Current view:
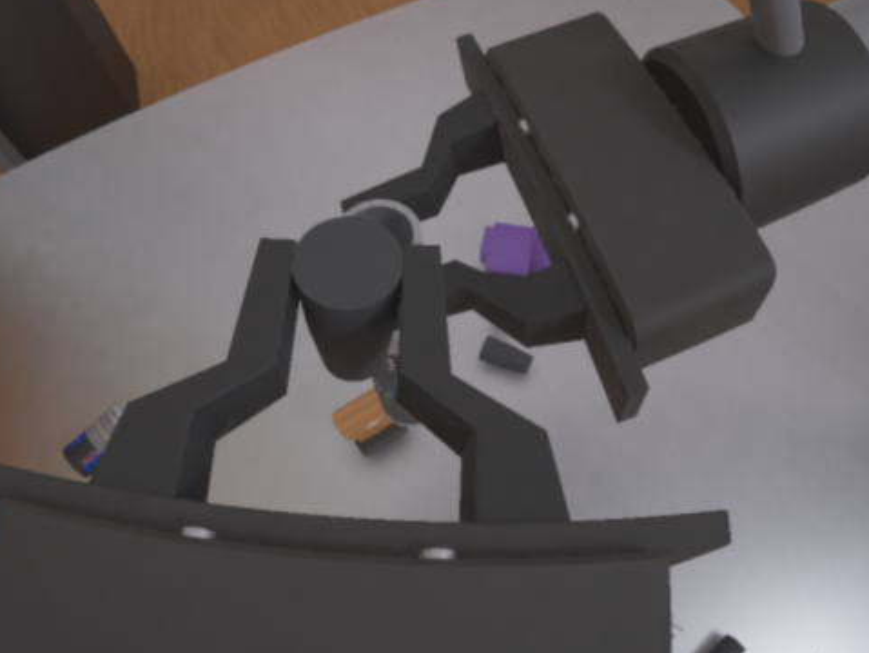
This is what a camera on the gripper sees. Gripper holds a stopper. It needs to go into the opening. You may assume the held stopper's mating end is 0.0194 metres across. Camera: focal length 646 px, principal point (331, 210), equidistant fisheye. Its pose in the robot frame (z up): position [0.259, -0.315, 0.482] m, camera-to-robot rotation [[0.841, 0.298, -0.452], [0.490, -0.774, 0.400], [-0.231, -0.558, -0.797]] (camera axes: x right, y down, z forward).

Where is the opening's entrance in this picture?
(376, 236)

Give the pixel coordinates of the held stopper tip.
(353, 352)

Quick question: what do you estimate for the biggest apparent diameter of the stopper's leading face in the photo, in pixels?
66 px

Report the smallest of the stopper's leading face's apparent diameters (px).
59 px

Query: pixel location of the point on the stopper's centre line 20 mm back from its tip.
(351, 310)

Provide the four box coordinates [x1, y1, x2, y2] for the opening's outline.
[340, 206, 413, 268]

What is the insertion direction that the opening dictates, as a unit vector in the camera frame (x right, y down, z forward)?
[0.18, 0.58, 0.79]

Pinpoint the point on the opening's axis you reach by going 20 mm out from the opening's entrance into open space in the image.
(366, 190)

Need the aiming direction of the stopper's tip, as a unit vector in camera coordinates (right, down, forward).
[0.06, 0.61, 0.79]

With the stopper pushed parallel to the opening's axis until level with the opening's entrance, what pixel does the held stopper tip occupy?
(356, 358)

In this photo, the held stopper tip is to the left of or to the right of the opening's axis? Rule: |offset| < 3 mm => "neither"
left

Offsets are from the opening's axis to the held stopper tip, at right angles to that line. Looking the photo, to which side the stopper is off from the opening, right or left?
Left

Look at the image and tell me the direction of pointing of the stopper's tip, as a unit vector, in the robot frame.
[-0.12, -0.13, -0.98]

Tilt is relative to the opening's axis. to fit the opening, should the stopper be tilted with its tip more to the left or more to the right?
right

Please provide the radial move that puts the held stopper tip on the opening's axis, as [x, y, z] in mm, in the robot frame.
[-12.2, 32.8, -1.0]

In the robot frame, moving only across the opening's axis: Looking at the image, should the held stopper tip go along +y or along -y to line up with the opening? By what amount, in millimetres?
+y, 32.8 mm

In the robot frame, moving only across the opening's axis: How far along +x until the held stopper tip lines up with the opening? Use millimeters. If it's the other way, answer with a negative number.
-12.2

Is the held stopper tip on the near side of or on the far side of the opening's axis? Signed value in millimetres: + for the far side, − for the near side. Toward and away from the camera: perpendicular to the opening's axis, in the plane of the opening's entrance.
-32.3

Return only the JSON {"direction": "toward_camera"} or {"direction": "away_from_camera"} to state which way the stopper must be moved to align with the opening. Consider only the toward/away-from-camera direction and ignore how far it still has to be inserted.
{"direction": "away_from_camera"}
